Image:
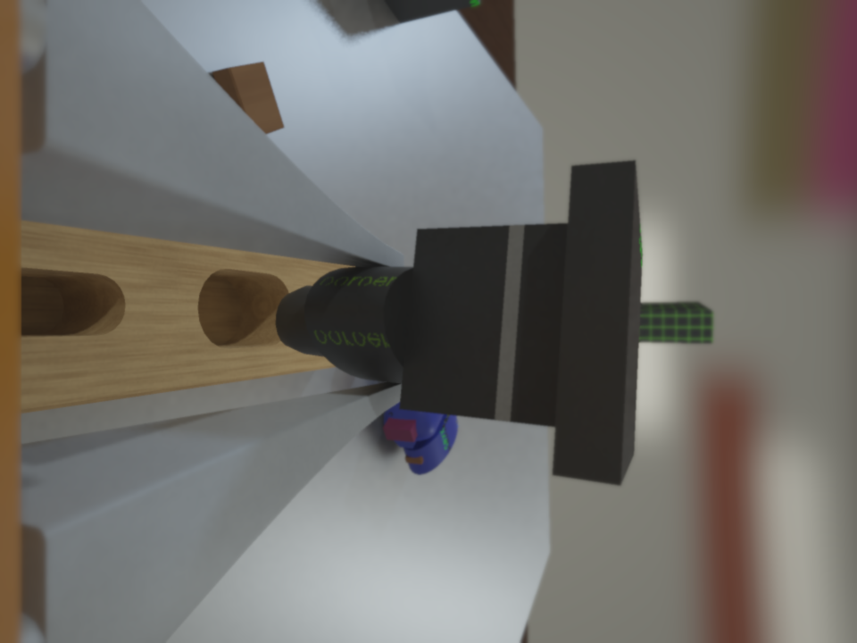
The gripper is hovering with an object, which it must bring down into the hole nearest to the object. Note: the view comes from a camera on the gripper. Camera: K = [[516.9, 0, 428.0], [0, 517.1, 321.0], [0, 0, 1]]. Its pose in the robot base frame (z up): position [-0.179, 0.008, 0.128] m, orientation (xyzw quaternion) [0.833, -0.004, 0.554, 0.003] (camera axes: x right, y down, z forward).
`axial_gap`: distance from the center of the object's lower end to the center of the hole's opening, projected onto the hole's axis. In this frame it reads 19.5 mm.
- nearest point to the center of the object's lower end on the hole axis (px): [312, 308]
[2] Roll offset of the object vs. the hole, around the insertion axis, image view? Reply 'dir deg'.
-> cw 9
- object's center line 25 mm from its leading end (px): [400, 327]
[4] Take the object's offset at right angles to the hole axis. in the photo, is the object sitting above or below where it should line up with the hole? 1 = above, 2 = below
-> 2
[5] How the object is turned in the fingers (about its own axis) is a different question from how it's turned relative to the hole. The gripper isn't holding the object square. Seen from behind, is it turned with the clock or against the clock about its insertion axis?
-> It's turned with the clock.
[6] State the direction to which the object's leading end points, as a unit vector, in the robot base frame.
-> [0.02, 0.04, -1.00]
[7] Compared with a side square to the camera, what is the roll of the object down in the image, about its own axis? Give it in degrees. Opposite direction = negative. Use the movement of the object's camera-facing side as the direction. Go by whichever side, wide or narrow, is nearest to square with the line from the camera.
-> -7
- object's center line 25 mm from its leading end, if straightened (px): [401, 323]
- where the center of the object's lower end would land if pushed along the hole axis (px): [247, 323]
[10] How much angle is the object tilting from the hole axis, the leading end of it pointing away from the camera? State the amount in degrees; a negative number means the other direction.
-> 1
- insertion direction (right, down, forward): [-0.92, 0.00, 0.39]
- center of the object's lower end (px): [309, 323]
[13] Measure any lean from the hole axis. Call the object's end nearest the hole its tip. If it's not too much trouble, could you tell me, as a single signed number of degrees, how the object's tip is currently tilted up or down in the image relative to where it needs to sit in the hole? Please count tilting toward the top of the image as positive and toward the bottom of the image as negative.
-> +2°
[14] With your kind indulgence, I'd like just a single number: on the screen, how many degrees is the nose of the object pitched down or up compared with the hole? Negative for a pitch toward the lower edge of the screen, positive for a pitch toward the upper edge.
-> +2°
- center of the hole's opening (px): [250, 309]
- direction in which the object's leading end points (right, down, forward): [-0.91, -0.04, 0.41]
